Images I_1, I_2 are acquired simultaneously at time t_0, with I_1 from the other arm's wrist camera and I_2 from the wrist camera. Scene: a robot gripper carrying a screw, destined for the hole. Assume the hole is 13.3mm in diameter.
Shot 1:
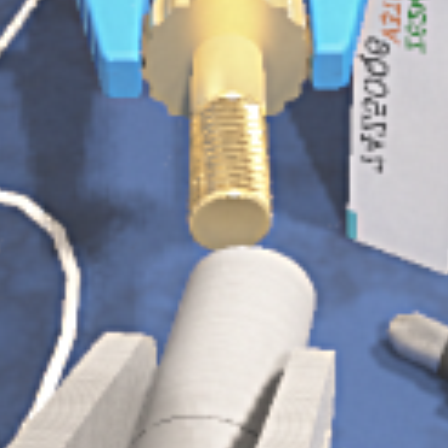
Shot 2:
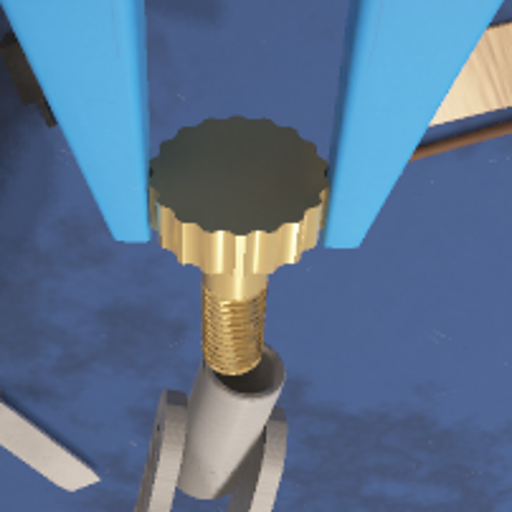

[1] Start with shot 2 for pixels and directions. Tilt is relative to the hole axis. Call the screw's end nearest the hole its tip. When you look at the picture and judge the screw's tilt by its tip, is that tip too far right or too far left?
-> The tip is too far right.
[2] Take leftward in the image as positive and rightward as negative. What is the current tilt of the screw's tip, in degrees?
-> -11°
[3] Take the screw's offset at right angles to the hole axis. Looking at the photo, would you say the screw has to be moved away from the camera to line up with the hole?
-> Yes
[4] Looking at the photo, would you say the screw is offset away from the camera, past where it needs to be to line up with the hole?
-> No
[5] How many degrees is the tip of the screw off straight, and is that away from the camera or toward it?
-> 6°, away from the camera
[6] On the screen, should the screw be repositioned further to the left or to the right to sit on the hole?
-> It should be repositioned further to the right.
